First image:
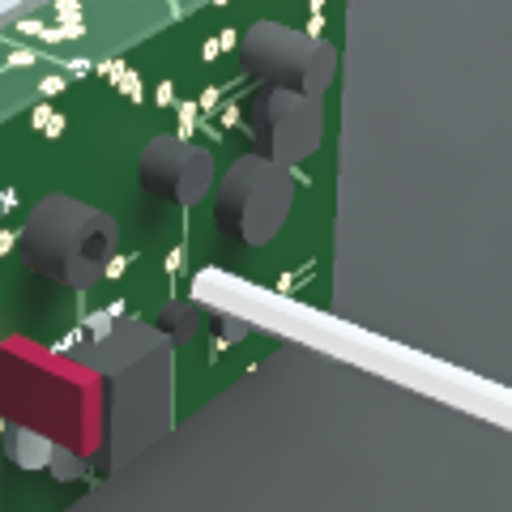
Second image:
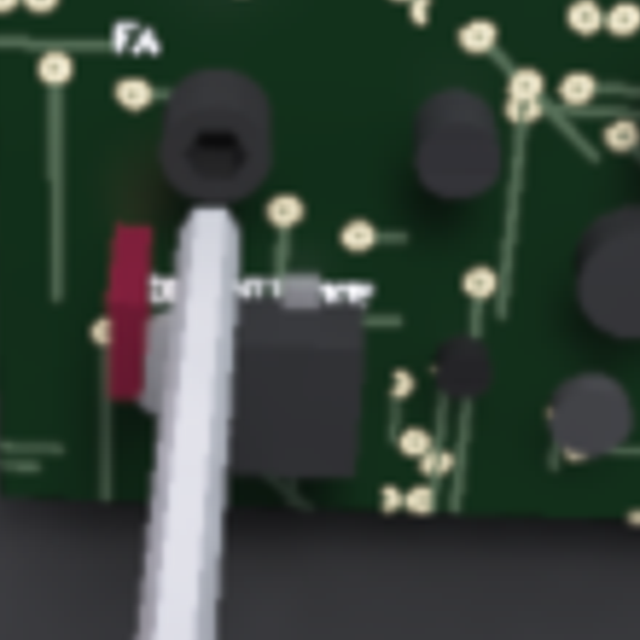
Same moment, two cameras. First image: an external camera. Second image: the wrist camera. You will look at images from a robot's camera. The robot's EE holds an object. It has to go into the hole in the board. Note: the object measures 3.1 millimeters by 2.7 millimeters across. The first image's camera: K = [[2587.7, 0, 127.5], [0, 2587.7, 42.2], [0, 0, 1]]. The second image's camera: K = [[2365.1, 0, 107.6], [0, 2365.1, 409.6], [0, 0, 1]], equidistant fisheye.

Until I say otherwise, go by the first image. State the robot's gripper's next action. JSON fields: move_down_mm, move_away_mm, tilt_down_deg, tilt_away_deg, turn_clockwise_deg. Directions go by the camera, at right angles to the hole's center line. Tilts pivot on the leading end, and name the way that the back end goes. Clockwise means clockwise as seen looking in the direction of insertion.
{"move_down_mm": 1.0, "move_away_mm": 1.0, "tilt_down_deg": 1, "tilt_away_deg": 2, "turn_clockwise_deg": 0}
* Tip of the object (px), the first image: (201, 286)
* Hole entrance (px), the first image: (92, 252)
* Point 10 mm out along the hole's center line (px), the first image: (192, 297)
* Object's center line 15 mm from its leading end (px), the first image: (363, 353)
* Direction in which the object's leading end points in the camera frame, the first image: [-0.77, -0.27, 0.59]
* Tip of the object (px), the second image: (210, 230)
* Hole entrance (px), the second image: (215, 155)
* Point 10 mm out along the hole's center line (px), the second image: (212, 244)
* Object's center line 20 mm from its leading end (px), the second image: (193, 435)
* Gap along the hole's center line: 11 mm
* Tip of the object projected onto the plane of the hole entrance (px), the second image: (214, 134)
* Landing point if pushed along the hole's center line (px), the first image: (91, 237)
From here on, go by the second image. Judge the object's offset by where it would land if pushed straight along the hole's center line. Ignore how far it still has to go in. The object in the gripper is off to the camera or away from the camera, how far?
To the camera, 1 mm.
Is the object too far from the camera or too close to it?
Too close to the camera, by 1 mm.
